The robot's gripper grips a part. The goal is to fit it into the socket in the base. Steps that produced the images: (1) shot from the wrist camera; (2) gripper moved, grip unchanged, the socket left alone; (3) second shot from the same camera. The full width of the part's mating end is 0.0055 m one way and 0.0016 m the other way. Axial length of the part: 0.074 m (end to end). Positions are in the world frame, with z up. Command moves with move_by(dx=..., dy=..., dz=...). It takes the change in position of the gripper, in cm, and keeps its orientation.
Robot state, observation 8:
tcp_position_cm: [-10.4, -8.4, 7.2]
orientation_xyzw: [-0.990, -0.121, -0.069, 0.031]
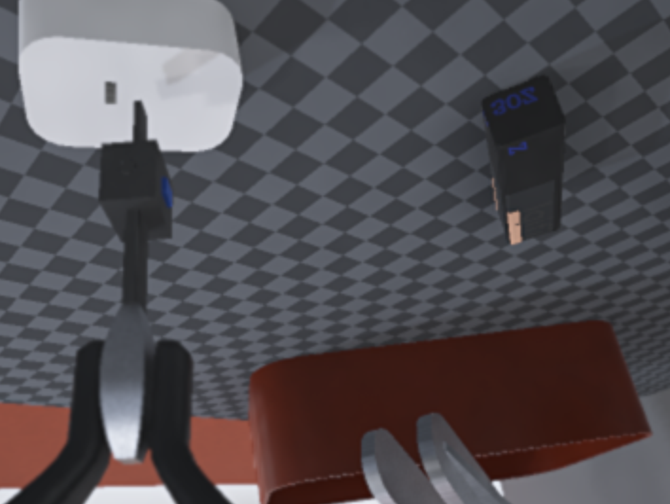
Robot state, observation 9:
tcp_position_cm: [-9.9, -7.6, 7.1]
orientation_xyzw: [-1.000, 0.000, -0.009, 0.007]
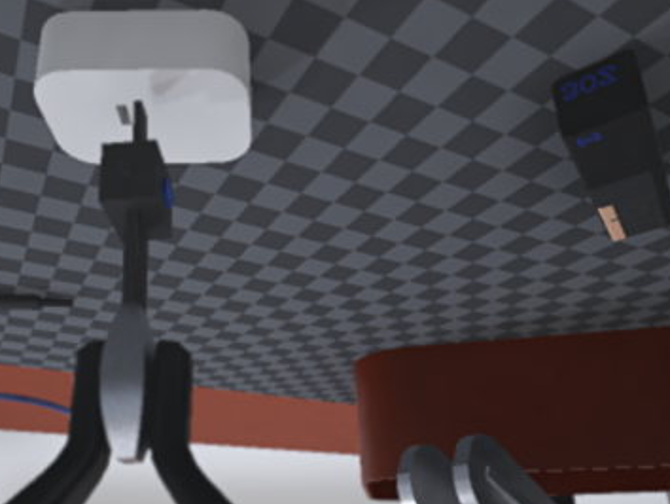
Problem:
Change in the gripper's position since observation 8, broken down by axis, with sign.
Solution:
[0.5, 0.8, -0.1]

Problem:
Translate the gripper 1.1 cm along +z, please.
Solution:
move_by(dx=0.0, dy=0.0, dz=1.1)

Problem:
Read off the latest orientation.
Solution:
[-1.000, 0.000, -0.009, 0.007]

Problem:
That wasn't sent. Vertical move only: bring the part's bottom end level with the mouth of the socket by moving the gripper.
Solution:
move_by(dx=0.0, dy=0.0, dz=-0.3)
